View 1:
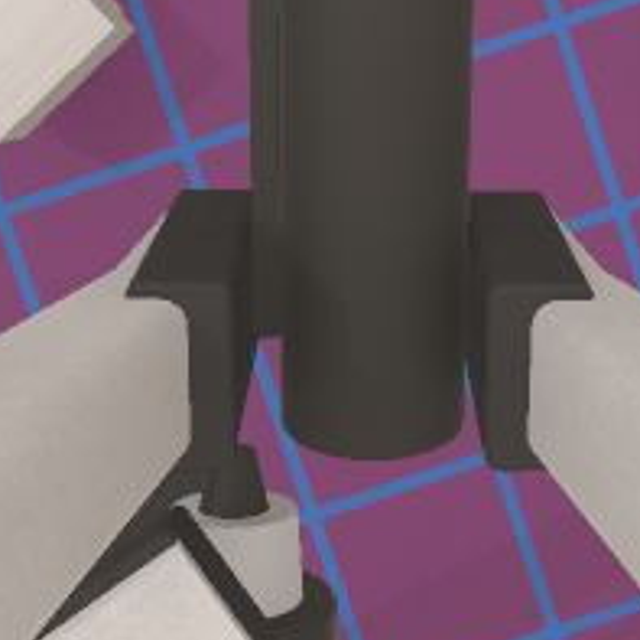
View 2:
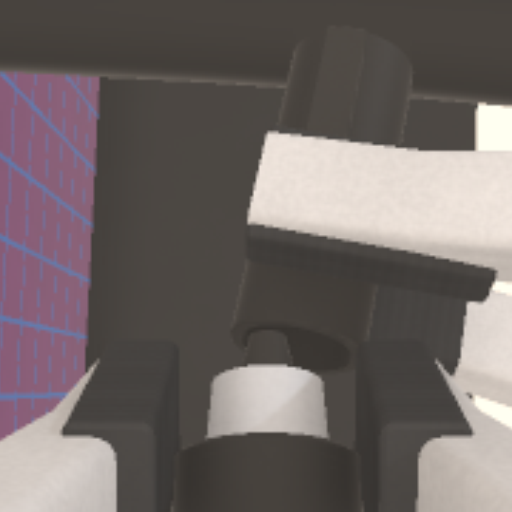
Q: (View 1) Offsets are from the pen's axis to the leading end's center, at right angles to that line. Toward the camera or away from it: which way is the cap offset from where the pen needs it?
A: Toward
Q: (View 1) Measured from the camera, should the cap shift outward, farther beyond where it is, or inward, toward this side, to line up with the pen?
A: Outward
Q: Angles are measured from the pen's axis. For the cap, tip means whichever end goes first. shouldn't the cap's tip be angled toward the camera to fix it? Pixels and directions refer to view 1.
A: yes
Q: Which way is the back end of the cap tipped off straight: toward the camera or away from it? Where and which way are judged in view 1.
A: The back end is tipped toward the camera.
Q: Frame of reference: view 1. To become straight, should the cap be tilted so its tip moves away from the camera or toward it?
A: It should be tilted so its tip moves toward the camera.
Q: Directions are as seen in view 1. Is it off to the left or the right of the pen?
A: right
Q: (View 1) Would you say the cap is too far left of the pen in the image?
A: No
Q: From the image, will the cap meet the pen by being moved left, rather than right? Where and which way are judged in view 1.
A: Yes
